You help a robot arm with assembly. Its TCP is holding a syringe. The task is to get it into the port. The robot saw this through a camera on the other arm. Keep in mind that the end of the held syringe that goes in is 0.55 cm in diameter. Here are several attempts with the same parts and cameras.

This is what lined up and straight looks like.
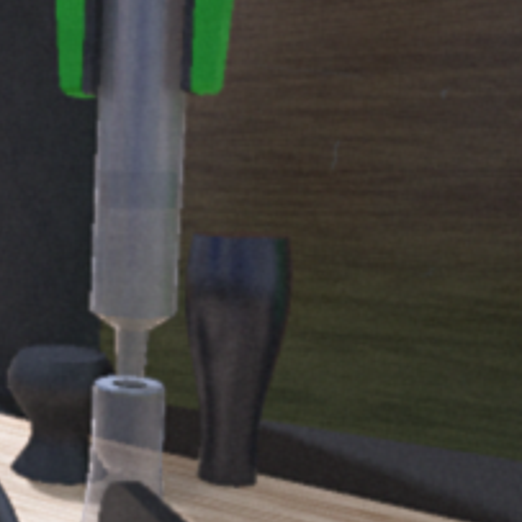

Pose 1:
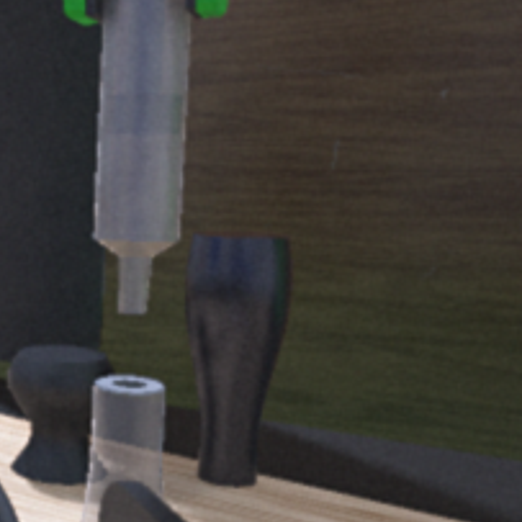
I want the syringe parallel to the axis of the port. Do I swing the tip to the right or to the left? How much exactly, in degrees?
0°
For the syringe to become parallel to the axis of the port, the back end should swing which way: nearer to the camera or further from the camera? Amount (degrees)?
Nearer, 2°
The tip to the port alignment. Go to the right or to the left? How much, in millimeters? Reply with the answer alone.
0 mm
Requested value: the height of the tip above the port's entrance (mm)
13 mm

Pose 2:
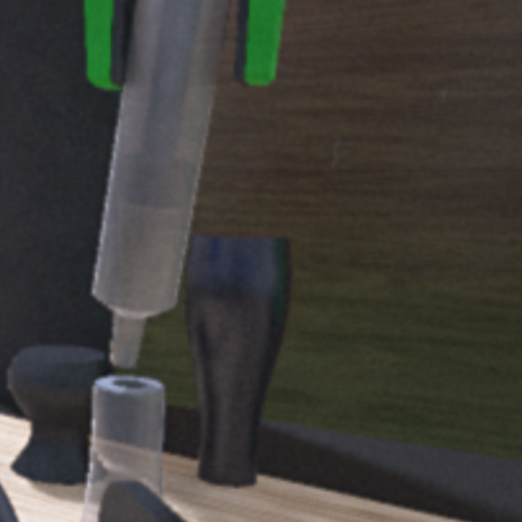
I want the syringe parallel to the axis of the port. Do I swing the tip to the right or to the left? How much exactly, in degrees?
Right, 6°
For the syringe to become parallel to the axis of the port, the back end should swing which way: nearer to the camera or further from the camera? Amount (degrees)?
Further, 12°
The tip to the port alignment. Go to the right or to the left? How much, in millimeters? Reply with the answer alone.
Right, 1 mm
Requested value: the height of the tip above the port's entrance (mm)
3 mm

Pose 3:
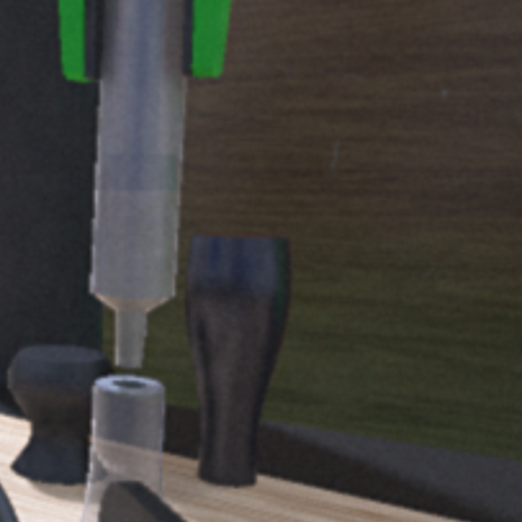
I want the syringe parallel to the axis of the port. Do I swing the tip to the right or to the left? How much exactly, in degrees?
0°
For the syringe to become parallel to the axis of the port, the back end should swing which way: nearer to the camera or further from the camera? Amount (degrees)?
Nearer, 2°
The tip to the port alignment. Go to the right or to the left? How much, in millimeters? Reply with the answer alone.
0 mm
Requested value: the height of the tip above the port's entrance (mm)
3 mm
